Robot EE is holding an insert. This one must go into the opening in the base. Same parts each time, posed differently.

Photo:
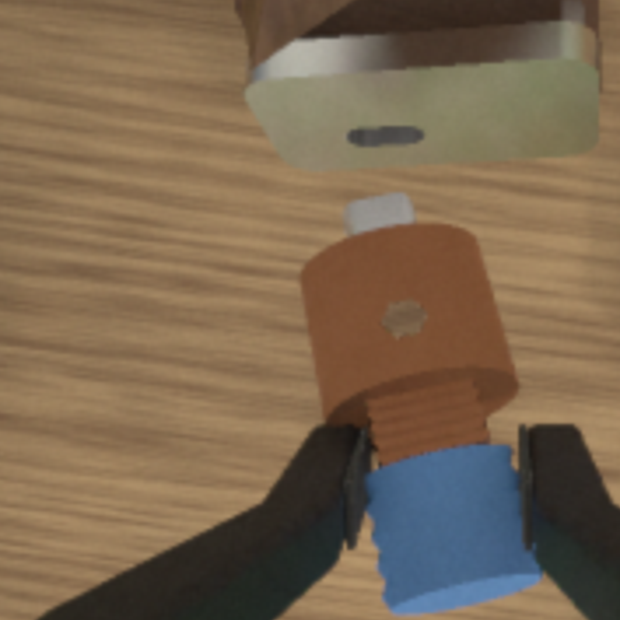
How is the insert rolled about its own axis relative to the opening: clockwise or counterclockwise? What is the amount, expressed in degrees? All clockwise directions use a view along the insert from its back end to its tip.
6° clockwise
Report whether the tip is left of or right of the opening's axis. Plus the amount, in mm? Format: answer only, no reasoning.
1.1 mm left
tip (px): [376, 206]
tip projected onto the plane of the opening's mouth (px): [378, 139]
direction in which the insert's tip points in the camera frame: [-0.20, -0.81, 0.55]

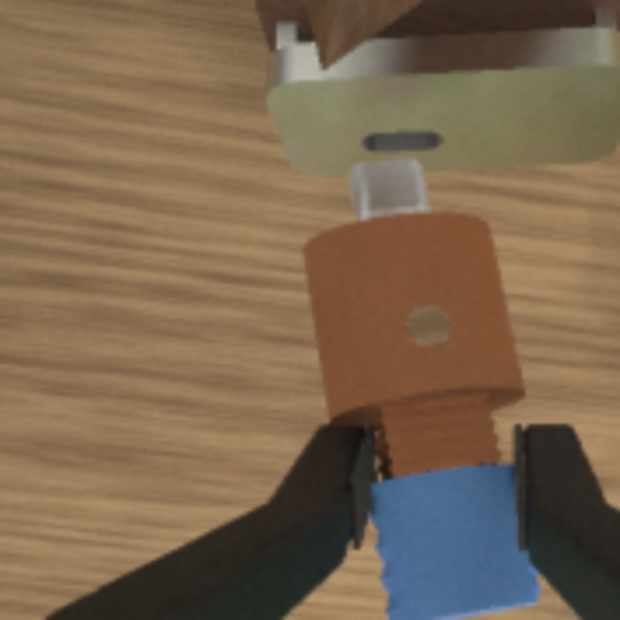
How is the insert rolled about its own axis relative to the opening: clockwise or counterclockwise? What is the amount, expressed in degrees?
14° clockwise
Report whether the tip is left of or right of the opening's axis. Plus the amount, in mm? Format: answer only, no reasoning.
3.0 mm left
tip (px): [384, 168]
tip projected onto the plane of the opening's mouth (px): [383, 122]
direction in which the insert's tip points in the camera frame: [-0.18, -0.93, 0.31]

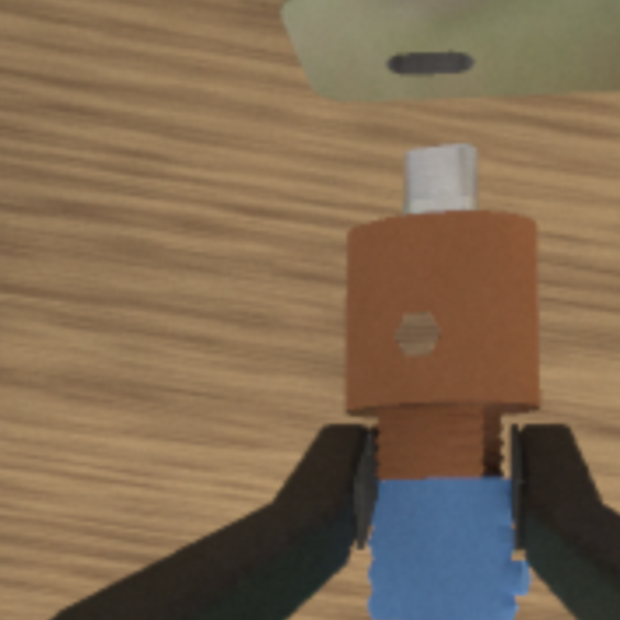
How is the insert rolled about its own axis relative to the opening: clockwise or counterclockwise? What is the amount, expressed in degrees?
14° counterclockwise
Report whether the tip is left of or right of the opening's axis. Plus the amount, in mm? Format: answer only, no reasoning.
1.6 mm right
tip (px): [440, 152]
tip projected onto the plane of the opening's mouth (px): [440, 71]
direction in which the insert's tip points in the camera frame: [0.00, -0.98, 0.19]

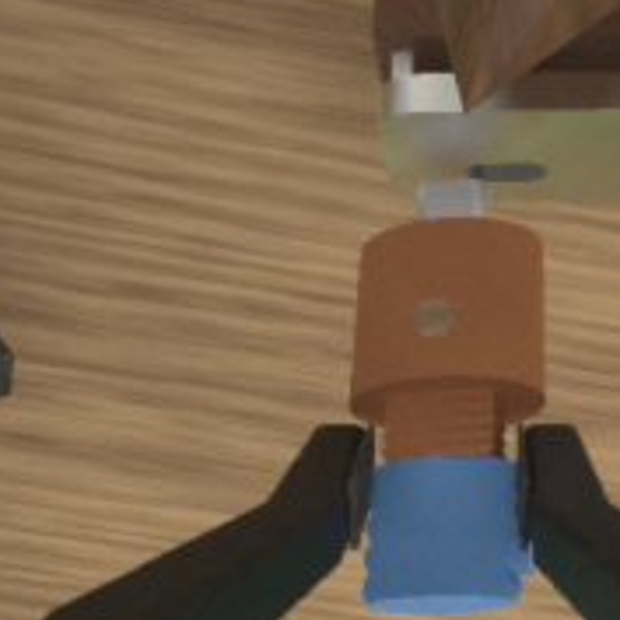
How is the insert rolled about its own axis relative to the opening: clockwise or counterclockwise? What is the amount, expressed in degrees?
10° counterclockwise
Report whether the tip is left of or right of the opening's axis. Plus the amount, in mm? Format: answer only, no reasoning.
8.8 mm left
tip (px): [452, 189]
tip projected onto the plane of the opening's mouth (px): [453, 173]
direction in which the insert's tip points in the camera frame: [0.03, -0.87, 0.49]

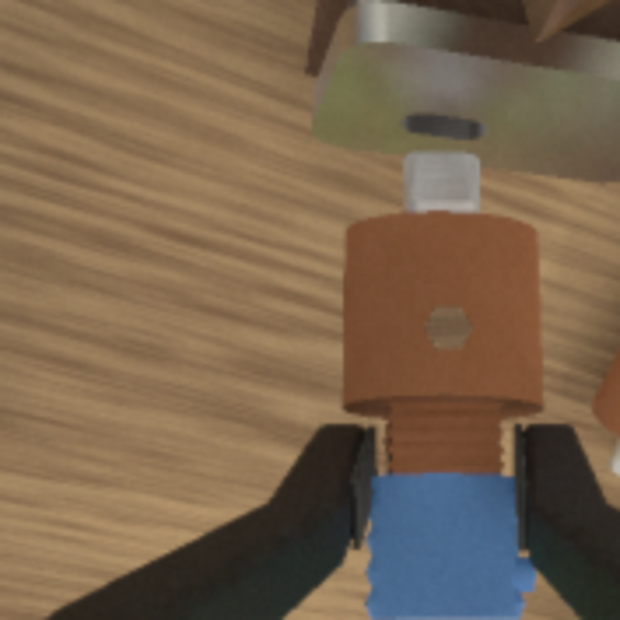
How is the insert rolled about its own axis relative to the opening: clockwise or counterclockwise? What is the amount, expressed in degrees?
12° counterclockwise
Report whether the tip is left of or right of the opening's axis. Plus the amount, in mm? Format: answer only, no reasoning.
0.4 mm left
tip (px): [441, 159]
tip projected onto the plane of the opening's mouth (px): [441, 131]
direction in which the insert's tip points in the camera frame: [-0.01, -0.96, 0.27]

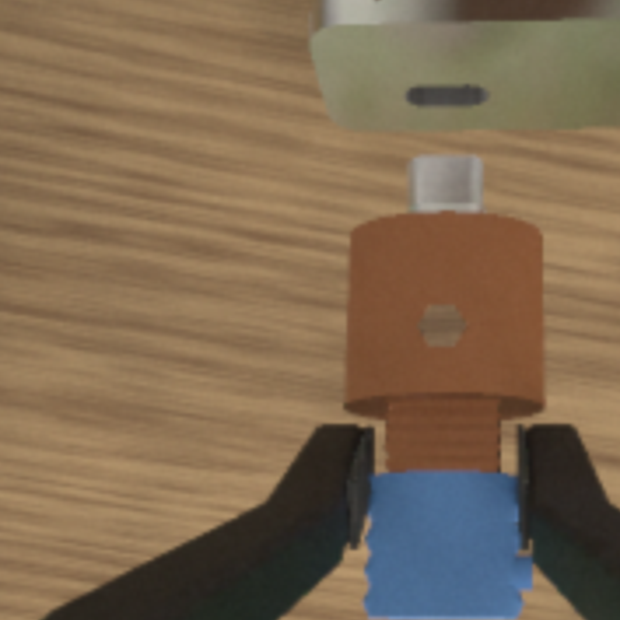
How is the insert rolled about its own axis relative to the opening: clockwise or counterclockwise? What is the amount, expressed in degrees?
0°
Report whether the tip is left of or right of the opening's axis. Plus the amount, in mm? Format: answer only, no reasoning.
0.0 mm
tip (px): [446, 162]
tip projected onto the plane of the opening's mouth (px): [446, 96]
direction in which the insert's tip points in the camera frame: [0.01, -0.95, 0.30]

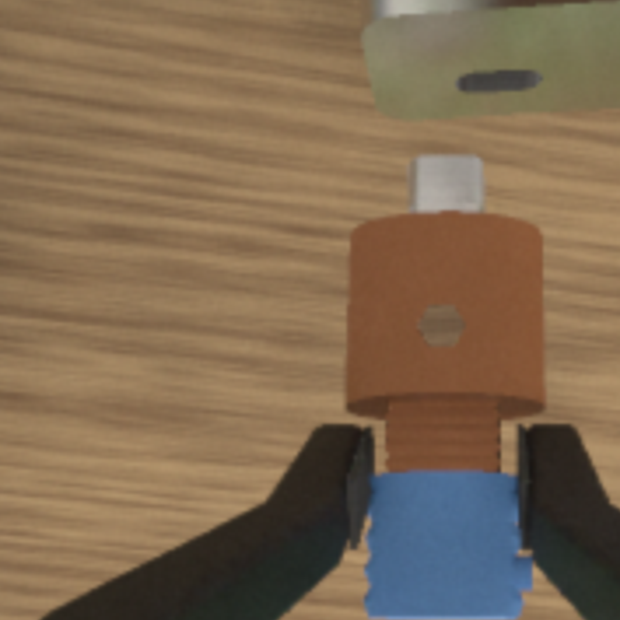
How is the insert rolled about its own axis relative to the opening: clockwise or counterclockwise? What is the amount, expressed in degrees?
1° counterclockwise
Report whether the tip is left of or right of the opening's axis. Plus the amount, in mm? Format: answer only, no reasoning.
8.8 mm left
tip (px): [446, 162]
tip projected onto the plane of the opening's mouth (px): [443, 98]
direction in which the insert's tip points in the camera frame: [0.01, -0.95, 0.30]

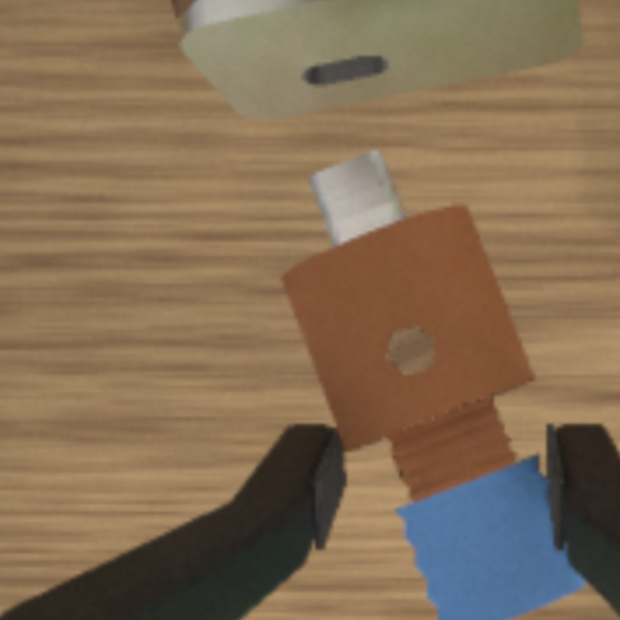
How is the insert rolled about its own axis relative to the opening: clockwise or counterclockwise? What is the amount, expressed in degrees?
5° clockwise
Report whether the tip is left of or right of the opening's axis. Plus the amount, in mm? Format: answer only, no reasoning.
1.7 mm left
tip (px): [344, 166]
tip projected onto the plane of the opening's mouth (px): [333, 70]
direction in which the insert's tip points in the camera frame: [-0.36, -0.93, 0.10]
